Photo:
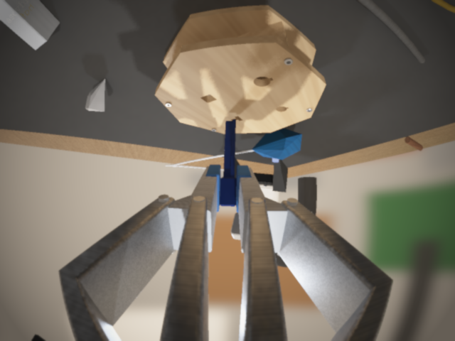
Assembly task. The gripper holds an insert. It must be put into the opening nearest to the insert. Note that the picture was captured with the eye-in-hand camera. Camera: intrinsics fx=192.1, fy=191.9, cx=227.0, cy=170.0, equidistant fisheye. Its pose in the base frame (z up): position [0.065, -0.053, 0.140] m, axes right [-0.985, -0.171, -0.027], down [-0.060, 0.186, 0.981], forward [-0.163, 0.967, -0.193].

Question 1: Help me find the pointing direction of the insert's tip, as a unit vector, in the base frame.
[-0.01, -0.01, -1.00]
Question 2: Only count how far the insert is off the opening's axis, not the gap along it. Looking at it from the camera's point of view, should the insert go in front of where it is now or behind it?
behind
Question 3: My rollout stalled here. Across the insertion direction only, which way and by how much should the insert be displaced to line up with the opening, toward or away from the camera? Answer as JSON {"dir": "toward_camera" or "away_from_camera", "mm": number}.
{"dir": "away_from_camera", "mm": 6}
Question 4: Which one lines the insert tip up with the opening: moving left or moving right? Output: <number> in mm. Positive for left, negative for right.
-4
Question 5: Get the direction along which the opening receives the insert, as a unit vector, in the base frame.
[0.00, 0.00, -1.00]
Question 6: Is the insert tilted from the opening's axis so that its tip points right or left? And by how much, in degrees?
1° right
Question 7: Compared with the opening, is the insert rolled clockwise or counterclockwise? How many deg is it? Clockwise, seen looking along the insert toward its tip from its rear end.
Can't tell exactly from this view: somewhere between 43° clockwise and 3° counterclockwise. I'd look again from closer, or from another side.
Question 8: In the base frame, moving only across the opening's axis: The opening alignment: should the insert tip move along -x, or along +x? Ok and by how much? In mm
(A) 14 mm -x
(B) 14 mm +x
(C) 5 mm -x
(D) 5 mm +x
C
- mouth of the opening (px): (236, 119)
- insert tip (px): (230, 121)
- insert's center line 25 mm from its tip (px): (229, 153)
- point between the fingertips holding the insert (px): (228, 181)
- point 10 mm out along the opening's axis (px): (235, 130)
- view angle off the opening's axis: 64°
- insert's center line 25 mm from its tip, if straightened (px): (229, 153)
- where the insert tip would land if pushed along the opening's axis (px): (230, 115)
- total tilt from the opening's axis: 1°
